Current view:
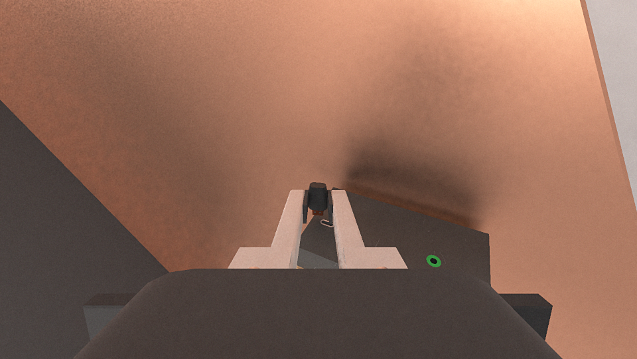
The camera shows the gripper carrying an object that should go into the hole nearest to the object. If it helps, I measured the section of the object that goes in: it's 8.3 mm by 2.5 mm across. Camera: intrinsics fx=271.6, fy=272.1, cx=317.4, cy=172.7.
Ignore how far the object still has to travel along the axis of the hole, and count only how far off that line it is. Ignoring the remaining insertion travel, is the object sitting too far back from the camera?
Yes.

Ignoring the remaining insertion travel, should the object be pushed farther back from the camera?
No.

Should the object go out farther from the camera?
No

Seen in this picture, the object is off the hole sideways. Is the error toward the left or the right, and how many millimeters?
Toward the left, 6.8 mm

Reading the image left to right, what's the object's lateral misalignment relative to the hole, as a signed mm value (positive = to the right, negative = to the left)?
-6.8 mm

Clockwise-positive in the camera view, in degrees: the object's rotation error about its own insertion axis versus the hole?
-19°

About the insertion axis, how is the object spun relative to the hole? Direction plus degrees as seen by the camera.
CCW 19°
